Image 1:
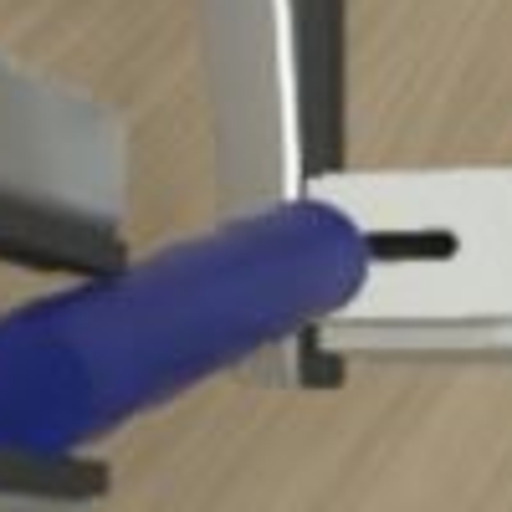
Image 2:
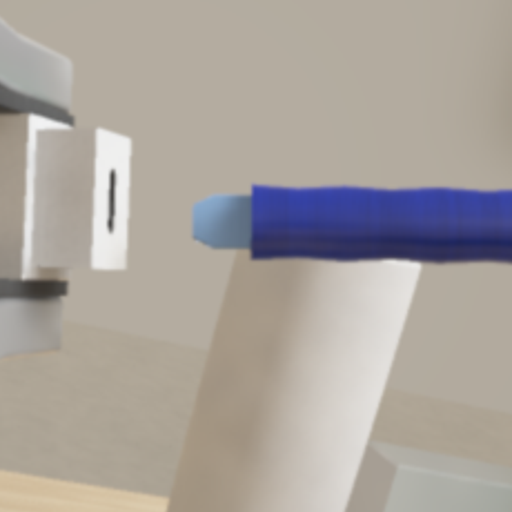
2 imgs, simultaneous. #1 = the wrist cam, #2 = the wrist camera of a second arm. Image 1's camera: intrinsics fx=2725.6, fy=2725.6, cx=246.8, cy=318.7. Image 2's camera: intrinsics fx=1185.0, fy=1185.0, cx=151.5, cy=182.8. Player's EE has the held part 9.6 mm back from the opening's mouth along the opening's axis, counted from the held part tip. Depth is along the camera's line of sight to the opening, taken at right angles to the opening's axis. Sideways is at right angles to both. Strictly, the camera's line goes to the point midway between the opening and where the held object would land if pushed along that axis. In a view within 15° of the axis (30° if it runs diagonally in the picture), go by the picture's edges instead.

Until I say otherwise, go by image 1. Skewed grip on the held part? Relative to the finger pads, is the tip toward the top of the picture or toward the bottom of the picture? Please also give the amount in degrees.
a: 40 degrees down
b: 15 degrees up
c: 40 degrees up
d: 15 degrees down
b
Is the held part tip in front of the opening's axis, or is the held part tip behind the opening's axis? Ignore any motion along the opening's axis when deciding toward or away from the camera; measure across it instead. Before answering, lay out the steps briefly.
Image 1: tip at [336, 243], opening at [407, 245]
Image 2: tip at [192, 221], opening at [111, 201]
Let g be the gap along the axis, d the offset away from image 1's camera, and s the offset downward in image 1
s ≈ 1.7 mm
In image 1 it looks 4.6 mm out along the axis: 0.32 g + 0.95 d - 0.01 s = 4.6
In image 2 it looks 9.3 mm out along the axis: 0.93 g - 0.16 d + 0.34 s = 9.3
Solving: g = 9.7 mm, d = 1.6 mm
Final answer: behind
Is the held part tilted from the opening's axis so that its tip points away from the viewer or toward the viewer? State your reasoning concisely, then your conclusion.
Tip at [336, 243]
50 mm back along its center line: [48, 377]
If it were straight, that would be at [29, 124]
The difference has a component of 96.9 px toward the viewer
At about 17.28 px/mm, that's 96.9 / 17.28 = 5.6 mm
Its back end leans asin(5.6 / 50) = 6° that way, so its tip points away from the viewer
Final answer: away
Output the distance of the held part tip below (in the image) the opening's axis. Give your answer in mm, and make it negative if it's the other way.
+1.7
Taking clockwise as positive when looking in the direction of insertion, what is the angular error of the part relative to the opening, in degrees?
13°
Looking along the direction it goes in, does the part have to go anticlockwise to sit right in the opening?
Yes
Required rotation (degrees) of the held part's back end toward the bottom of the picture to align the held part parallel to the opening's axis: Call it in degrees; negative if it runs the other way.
-14
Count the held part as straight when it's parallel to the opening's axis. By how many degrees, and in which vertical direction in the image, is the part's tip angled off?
14° up
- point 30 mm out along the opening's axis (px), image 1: [264, 185]
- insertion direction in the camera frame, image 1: [0.35, 0.10, 0.93]
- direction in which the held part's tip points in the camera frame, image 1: [0.33, -0.17, 0.93]
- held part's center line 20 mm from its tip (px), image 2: [369, 224]
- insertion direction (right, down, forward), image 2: [-0.94, -0.01, 0.34]
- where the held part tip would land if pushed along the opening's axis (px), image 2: [114, 219]
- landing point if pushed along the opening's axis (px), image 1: [379, 260]
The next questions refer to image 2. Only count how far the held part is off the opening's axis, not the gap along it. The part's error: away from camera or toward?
Away from the camera.
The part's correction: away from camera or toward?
Toward the camera.
